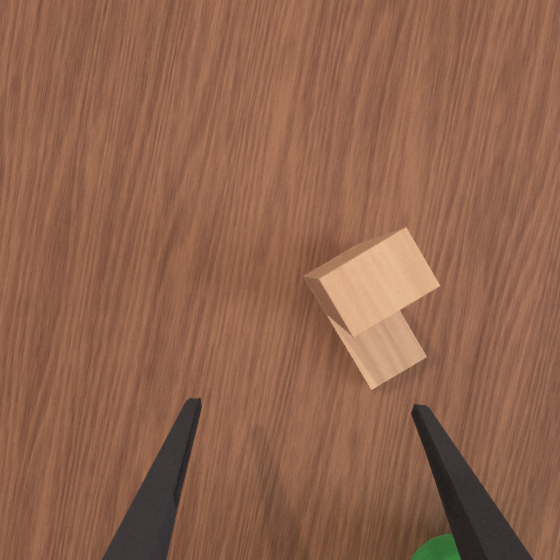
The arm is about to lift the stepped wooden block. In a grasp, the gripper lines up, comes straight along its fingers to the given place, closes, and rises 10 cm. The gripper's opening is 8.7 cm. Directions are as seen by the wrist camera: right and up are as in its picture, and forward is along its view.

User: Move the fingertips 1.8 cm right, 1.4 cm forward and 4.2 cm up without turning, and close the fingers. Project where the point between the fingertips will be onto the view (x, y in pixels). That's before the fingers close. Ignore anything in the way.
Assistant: (344, 301)

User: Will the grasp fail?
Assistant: Yes.

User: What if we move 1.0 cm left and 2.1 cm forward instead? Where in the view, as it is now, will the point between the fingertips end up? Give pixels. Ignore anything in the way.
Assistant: (281, 389)

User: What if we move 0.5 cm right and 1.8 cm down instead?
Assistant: (320, 448)

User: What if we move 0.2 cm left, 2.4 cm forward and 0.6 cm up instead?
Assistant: (299, 375)

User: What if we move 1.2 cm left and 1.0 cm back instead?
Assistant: (277, 415)

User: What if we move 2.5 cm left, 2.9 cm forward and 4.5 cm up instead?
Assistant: (252, 294)

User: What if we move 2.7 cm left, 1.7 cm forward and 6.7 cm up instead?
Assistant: (245, 246)

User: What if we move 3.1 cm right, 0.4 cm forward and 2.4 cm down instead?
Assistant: (378, 458)
